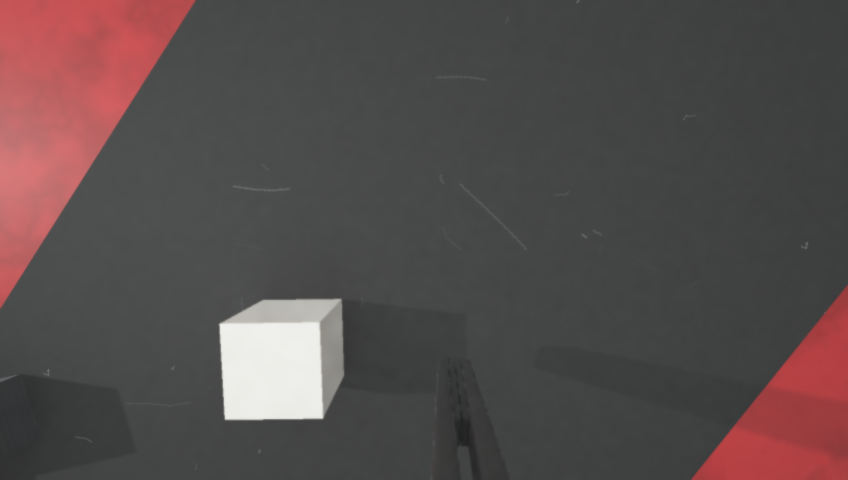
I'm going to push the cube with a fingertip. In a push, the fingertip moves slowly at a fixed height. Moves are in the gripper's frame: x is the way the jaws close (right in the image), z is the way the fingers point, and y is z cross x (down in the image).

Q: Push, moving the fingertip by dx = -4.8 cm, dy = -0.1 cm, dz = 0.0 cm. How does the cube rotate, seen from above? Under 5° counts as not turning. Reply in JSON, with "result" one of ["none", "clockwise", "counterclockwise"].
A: {"result": "none"}
